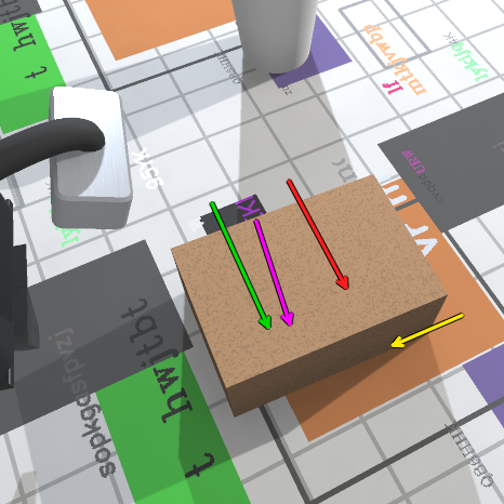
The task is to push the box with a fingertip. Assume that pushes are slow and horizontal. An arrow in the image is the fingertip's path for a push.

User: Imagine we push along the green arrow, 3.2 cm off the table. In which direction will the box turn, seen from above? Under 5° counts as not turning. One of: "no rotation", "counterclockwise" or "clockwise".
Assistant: counterclockwise
